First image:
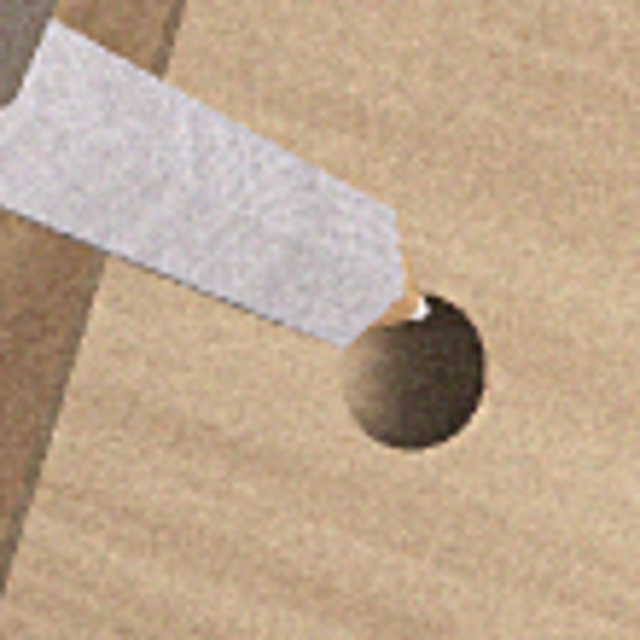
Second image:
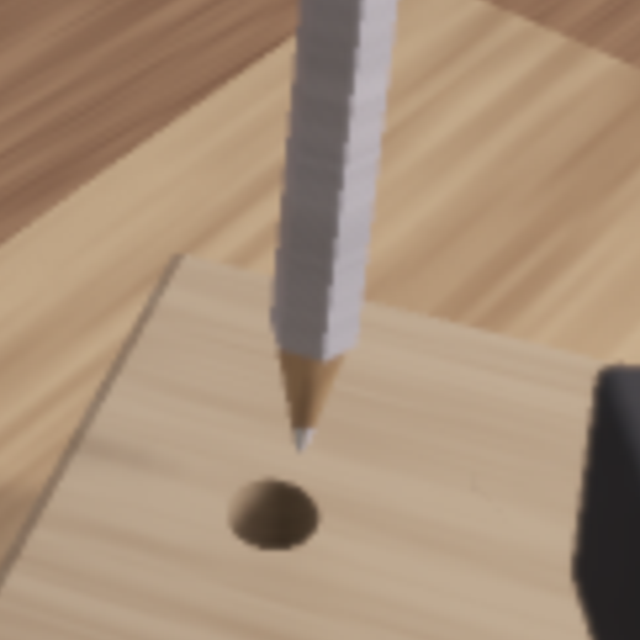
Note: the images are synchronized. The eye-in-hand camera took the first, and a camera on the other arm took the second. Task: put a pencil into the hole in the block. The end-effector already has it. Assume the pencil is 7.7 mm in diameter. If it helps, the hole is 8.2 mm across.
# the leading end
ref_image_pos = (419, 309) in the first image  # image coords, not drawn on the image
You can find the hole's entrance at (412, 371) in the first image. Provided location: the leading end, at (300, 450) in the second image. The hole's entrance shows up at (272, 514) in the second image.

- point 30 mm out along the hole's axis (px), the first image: (162, 338)
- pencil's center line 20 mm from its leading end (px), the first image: (279, 241)
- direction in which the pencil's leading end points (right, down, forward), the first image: [0.39, 0.02, 0.92]
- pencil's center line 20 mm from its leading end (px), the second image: (320, 265)
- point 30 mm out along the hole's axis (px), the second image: (283, 255)
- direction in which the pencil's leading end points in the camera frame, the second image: [-0.03, 0.88, 0.47]
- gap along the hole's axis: 5.1 mm
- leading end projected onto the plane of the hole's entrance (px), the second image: (298, 490)
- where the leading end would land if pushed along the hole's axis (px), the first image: (455, 315)

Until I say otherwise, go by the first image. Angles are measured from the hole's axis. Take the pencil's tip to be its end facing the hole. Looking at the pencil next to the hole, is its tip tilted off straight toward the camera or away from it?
Its tip is tilted off away from the camera.

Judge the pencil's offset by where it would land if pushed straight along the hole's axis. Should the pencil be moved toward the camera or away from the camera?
away from the camera

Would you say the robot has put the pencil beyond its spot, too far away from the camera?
No

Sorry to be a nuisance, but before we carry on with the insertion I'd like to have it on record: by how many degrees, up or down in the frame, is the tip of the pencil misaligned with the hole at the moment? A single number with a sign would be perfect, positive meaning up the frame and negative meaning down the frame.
-5°

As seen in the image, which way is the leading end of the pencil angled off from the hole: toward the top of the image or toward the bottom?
bottom

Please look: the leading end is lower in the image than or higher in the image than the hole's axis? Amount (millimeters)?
3.2 mm higher

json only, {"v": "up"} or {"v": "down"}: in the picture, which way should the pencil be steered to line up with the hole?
{"v": "down"}

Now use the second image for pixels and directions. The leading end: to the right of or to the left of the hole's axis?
right

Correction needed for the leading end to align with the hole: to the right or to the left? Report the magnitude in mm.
2.2 mm left
